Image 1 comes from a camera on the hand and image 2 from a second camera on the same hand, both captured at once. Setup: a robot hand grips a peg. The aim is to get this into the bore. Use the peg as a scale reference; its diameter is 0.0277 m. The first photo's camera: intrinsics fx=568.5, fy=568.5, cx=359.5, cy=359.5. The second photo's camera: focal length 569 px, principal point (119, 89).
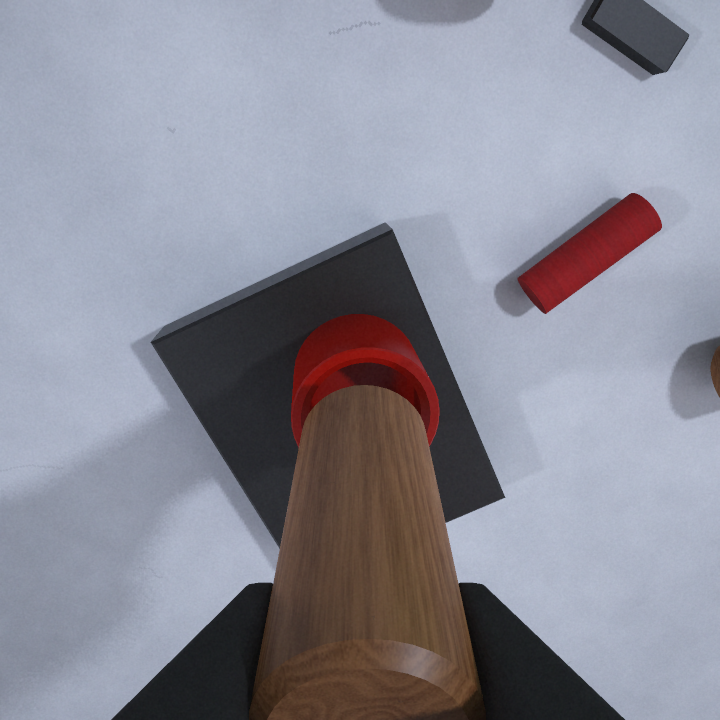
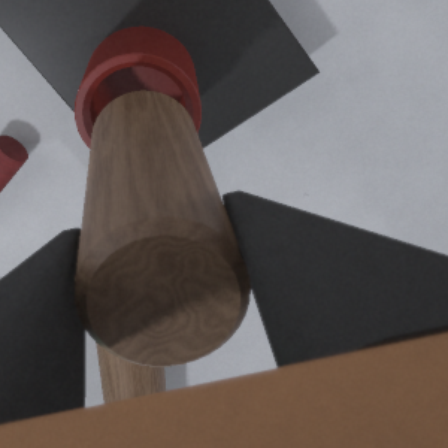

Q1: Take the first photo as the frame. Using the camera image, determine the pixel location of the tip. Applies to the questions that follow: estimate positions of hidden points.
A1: (363, 437)

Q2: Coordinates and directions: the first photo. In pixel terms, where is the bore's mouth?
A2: (366, 418)

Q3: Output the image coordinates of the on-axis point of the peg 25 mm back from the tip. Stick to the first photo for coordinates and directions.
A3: (364, 506)

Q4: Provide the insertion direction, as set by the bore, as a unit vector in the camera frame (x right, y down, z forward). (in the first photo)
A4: [-0.08, -0.34, 0.94]

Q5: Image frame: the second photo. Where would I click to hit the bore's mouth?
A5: (137, 114)

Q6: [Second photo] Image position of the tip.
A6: (143, 137)

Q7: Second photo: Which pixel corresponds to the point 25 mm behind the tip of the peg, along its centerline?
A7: (148, 178)

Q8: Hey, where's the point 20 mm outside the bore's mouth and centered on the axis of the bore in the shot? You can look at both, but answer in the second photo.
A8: (134, 145)

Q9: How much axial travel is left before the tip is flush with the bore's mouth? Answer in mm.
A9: 13 mm

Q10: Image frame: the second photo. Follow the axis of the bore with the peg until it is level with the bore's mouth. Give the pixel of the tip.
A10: (144, 118)

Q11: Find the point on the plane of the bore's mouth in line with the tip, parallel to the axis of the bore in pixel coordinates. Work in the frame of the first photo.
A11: (359, 412)

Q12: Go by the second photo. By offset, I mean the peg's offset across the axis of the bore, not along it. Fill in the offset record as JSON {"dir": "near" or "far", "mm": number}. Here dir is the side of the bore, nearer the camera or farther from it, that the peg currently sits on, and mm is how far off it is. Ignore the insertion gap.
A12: {"dir": "far", "mm": 1}

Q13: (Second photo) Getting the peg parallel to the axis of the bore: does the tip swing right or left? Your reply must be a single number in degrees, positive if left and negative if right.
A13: -4

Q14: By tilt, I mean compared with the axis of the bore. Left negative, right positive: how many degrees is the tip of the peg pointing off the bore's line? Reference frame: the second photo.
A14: -4°

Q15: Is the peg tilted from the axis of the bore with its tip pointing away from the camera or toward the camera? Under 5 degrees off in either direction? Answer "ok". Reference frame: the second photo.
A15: ok

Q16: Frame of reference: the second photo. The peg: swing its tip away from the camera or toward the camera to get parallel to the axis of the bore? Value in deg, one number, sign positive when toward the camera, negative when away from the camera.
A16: 4

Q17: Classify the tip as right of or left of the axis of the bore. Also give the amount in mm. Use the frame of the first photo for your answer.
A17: 1 mm left

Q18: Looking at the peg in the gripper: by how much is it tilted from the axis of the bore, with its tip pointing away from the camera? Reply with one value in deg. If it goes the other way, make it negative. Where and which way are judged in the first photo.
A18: -2

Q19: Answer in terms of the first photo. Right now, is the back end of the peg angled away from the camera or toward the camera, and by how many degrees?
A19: Away from the camera, 2 degrees
